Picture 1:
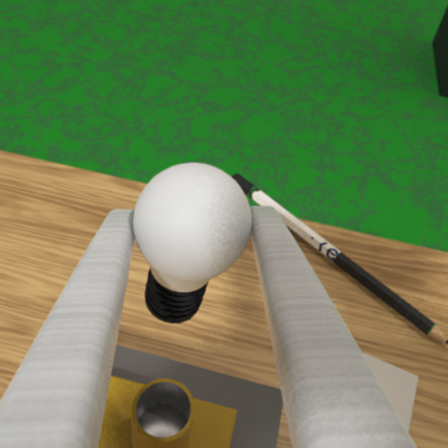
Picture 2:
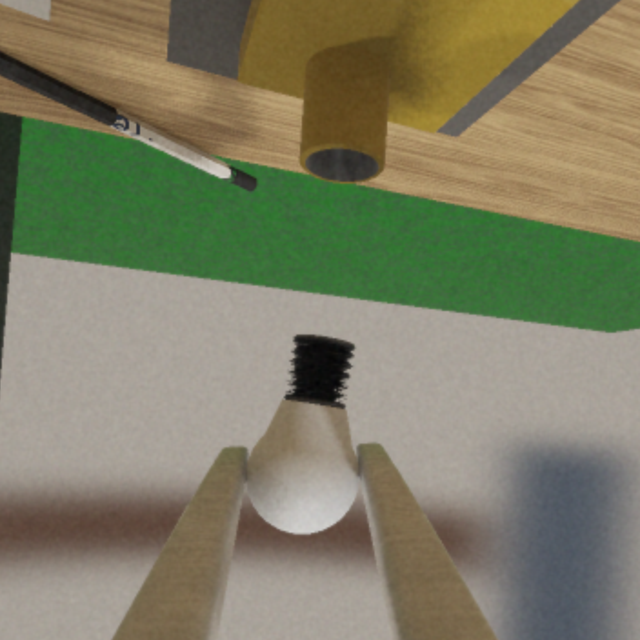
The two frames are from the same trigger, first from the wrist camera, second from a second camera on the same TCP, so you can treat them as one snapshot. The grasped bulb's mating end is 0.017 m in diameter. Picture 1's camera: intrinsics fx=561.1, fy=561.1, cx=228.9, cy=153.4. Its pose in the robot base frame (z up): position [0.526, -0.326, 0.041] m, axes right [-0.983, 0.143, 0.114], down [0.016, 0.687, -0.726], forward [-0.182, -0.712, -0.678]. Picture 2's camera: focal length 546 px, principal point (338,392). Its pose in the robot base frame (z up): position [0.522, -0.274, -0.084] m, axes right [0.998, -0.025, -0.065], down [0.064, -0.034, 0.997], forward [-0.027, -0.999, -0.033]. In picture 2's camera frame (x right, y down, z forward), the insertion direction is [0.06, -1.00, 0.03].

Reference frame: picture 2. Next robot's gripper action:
Swing the grasped bulb's back end 5° to the right, pivoting on its leading end. Shift the grasped bulb 1.4 mm to the right and 15.1 mm toward the viewer. Then push it straight in.
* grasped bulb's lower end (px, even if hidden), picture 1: (172,298)
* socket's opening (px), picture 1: (163,408)
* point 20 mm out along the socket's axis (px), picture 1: (166,380)
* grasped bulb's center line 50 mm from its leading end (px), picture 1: (203,182)
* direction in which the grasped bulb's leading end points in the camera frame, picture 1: [-0.21, 0.71, 0.67]
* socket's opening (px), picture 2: (341,166)
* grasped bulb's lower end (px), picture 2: (325,340)
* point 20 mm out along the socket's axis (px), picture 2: (336,249)
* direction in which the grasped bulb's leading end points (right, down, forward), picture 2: [0.16, -0.99, 0.05]
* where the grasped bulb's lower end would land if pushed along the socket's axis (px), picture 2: (334,191)
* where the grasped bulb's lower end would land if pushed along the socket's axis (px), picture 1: (167,363)
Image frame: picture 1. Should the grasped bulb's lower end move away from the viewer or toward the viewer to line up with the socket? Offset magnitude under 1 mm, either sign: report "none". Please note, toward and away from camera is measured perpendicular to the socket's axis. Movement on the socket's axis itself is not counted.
toward
